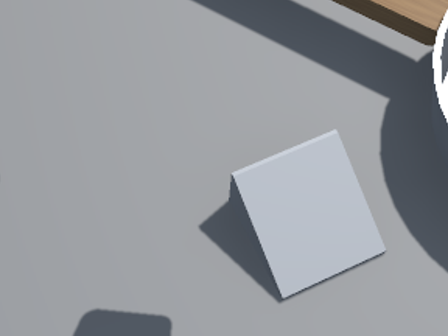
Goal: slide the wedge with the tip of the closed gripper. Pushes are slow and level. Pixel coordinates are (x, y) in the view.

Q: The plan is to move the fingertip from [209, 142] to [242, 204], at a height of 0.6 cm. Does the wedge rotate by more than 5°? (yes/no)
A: yes
